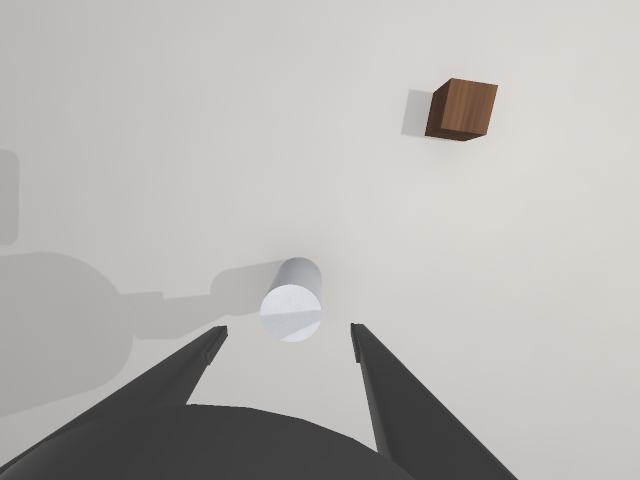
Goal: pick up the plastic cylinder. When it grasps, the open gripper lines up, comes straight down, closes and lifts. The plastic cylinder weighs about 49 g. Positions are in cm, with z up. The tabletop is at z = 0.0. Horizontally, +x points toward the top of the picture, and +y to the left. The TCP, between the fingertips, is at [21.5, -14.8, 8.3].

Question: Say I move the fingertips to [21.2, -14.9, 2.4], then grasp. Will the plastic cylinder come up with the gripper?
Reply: Yes
